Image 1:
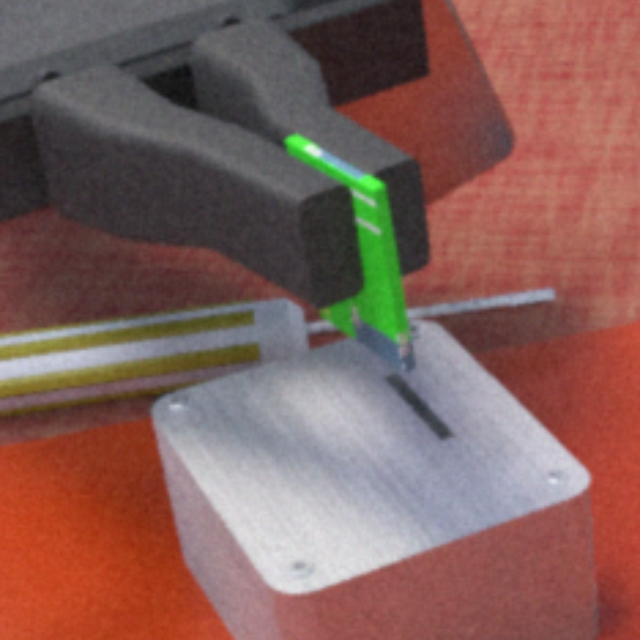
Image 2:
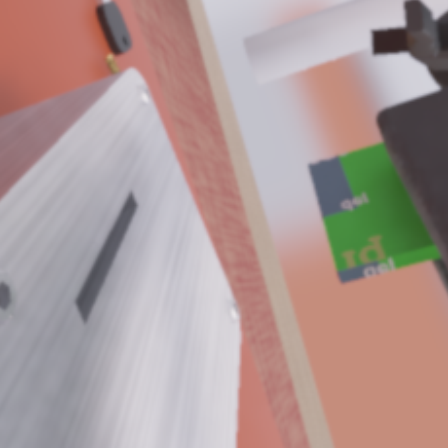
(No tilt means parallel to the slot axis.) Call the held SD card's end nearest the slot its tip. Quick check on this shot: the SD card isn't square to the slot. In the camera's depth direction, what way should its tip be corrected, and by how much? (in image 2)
Away from the camera, 2°
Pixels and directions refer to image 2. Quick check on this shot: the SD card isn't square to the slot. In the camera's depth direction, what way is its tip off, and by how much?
Toward the camera, 2°
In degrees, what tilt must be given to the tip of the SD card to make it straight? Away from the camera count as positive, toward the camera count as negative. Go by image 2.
+2°
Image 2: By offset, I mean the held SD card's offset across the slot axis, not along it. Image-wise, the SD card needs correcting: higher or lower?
Higher
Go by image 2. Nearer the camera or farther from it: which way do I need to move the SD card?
Nearer the camera.
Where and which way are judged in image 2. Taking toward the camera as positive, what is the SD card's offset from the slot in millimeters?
-19.1 mm
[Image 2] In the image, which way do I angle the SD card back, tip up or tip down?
Tip down
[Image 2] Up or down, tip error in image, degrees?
Up 2°
